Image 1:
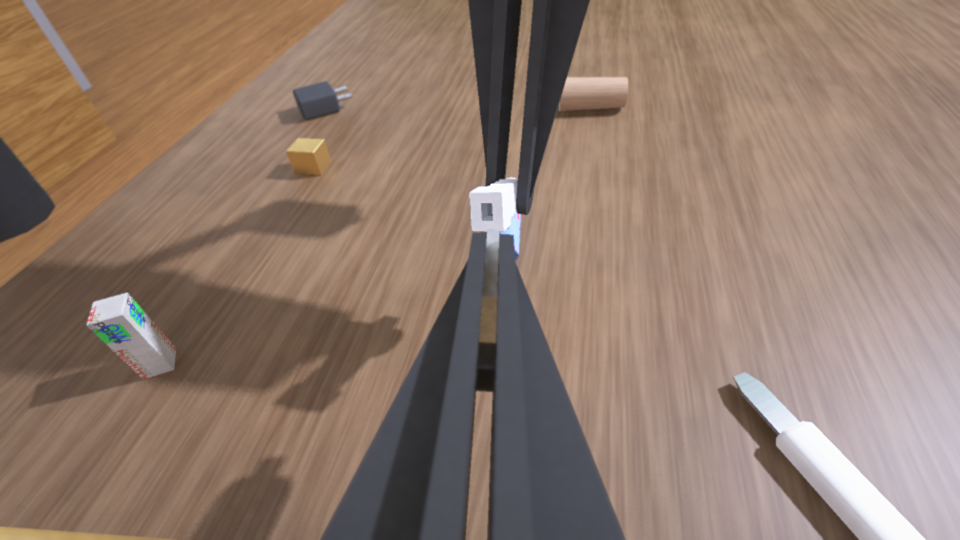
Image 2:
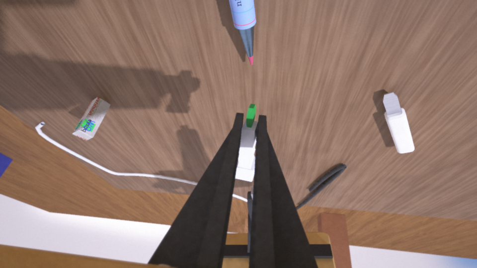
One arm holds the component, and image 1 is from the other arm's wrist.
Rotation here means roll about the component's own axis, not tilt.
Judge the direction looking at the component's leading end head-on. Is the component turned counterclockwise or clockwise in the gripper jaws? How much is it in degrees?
Counterclockwise, 8 degrees
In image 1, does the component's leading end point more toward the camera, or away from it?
Toward
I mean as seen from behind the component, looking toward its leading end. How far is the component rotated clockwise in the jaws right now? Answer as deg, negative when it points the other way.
8
